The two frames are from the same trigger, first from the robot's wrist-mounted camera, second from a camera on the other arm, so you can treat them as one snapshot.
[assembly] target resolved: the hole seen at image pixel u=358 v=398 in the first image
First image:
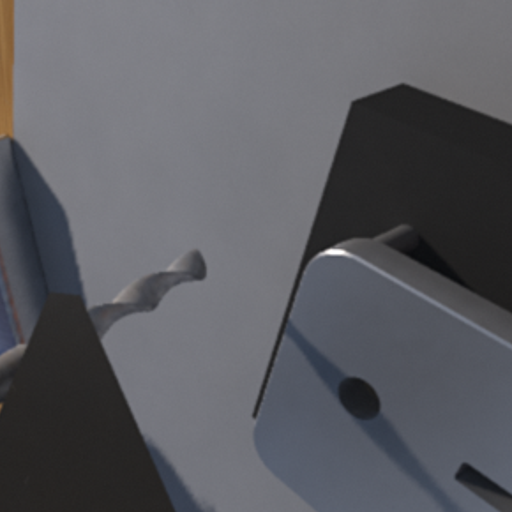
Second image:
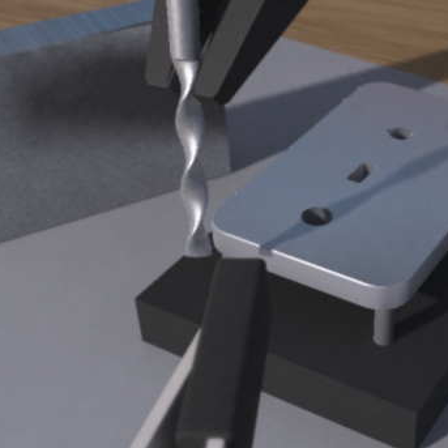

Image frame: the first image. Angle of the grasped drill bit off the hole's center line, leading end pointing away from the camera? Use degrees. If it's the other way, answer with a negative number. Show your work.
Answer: If it were straight, the grasped drill bit would be seen about 50° from end-on
It's seen about 39° from end-on
Its tail end leans 50 - 39 = 11° nearer to the camera, so its leading end points further from the camera
=> 11
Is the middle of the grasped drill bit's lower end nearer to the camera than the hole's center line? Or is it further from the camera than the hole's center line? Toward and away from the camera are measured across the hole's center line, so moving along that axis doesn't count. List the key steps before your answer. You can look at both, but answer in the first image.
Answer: The first image: leading end at (199, 263), hole at (358, 398)
The second image: leading end at (198, 254), hole at (317, 216)
Let g be the gap along the axis, d the offset away from the first image's camera, and s the offset downward in the first image
s ≈ -36.0 mm
In the first image it looks 7.9 mm out along the axis: 0.71 g + 0.69 d + 0.13 s = 7.9
In the second image it looks -8.6 mm out along the axis: 0.81 g - 0.53 d + 0.24 s = -8.6
Solving: g = 7.2 mm, d = 10.9 mm
=> Further
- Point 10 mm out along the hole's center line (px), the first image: (322, 421)
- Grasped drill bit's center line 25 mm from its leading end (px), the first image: (117, 310)
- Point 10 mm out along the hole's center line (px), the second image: (316, 184)
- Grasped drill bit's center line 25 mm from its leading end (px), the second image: (192, 154)
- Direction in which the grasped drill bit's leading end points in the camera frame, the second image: [-0.03, 0.87, 0.49]
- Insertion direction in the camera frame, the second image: [-0.02, 0.76, 0.65]
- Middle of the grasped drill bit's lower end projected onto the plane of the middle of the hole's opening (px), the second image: (201, 277)
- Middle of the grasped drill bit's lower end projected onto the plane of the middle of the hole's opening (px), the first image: (225, 251)
